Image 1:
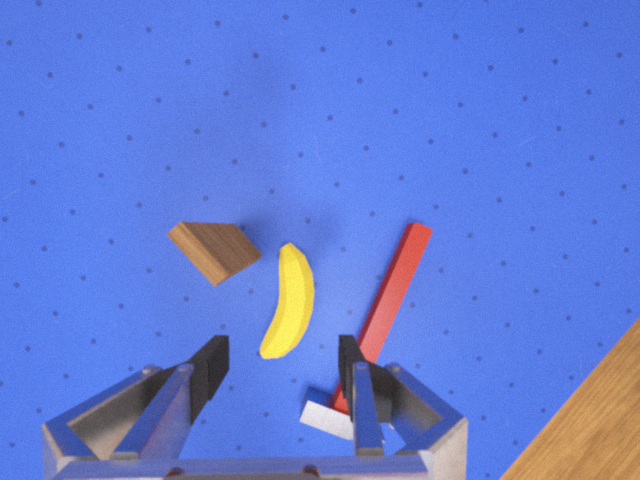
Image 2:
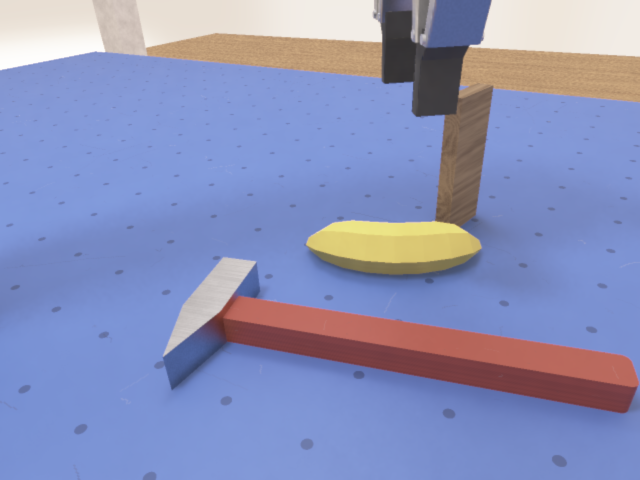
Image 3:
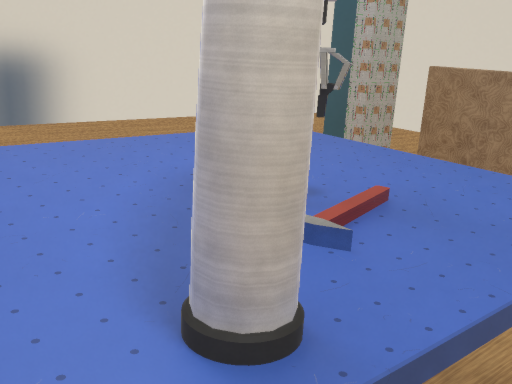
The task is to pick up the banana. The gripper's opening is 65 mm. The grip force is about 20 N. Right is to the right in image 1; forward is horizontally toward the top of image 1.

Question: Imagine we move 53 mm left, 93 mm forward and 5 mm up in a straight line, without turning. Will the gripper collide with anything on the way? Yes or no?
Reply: No
